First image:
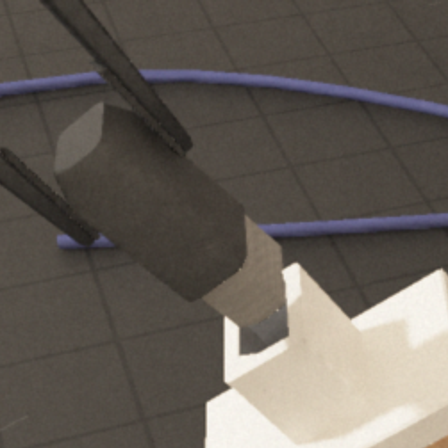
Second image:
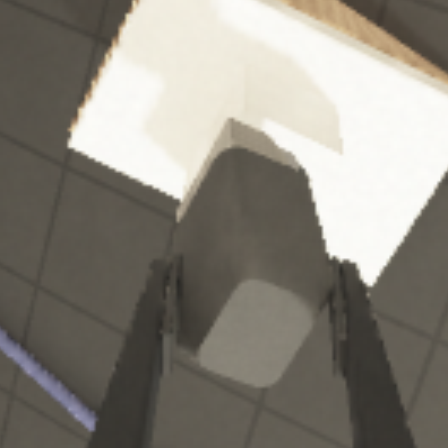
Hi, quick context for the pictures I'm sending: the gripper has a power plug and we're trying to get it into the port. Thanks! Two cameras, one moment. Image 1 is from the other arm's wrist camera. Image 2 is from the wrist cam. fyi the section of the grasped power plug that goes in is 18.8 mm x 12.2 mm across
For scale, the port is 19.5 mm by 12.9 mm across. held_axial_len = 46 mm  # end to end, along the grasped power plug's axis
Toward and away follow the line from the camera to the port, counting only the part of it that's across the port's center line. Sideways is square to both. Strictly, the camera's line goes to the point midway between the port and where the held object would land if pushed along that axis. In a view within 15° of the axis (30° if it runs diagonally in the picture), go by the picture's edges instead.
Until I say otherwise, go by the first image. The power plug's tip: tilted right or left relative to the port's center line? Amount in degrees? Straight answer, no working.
Right, 5°

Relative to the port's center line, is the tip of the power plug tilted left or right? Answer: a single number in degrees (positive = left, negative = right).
-5

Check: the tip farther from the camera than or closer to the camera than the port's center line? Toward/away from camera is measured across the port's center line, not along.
Closer
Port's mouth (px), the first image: (262,321)
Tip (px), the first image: (261,291)
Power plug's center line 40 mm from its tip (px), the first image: (103,160)
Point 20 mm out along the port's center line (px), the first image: (198,258)
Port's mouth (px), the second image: (260,195)
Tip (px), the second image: (236,178)
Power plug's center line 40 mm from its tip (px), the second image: (254,311)
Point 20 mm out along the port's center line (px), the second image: (258,251)
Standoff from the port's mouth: 9.5 mm
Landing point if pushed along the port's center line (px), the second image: (237,154)
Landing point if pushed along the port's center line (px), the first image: (290,321)

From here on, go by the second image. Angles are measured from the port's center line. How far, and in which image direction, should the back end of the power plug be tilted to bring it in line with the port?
5° to the left

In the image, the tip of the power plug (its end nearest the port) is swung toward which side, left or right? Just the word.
left
